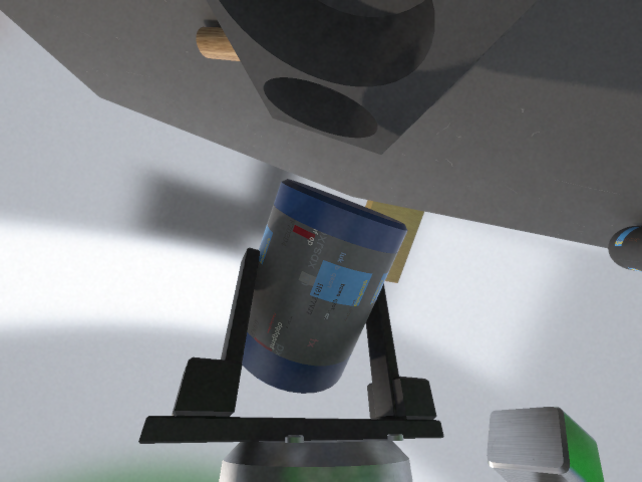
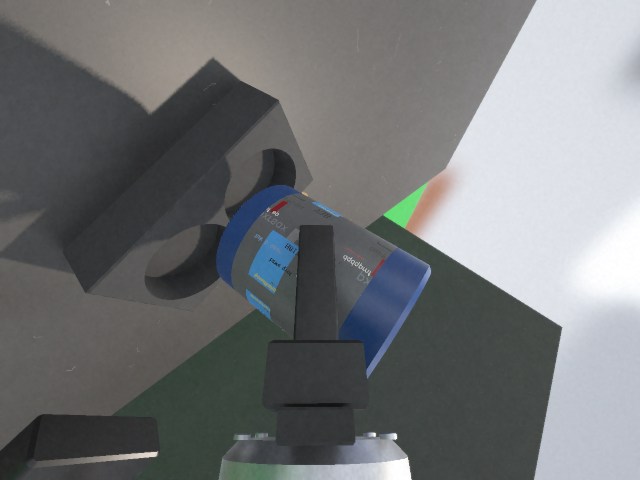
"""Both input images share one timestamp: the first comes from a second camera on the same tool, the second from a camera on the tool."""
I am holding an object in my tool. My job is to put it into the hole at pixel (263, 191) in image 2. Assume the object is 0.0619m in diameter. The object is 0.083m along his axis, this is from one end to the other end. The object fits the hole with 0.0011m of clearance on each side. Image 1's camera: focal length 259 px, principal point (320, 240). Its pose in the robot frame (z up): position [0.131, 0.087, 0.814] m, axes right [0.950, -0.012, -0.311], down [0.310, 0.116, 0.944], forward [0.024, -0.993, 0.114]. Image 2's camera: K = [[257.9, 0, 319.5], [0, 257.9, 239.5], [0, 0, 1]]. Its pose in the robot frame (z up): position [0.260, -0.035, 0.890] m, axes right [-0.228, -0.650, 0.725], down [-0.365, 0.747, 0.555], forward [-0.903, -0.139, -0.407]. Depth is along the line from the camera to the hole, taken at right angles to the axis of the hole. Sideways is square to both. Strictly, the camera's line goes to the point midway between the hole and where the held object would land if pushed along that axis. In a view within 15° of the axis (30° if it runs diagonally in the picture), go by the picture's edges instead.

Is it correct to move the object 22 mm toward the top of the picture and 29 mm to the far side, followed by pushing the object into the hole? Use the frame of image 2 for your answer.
Not yet. Tilt the object's rear end 5 deg toward the bottom of the picture and 3 deg to the near side, pivoting on its leading end. Then make that move, and slide it straight in.
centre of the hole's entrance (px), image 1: (321, 112)
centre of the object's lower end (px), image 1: (345, 201)
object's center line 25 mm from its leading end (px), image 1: (326, 249)
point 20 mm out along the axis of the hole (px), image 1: (309, 149)
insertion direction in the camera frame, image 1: [0.31, -0.94, -0.11]
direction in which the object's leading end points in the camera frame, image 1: [0.35, -0.91, -0.21]
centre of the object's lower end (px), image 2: (261, 235)
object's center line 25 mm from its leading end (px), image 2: (295, 258)
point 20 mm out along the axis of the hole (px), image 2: (282, 205)
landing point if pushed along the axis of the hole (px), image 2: (218, 197)
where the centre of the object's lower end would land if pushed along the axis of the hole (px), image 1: (375, 111)

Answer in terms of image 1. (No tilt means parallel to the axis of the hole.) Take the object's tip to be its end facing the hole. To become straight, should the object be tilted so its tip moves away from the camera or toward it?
It should be tilted so its tip moves away from the camera.

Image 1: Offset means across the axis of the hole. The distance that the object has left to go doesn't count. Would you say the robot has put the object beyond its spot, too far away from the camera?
No
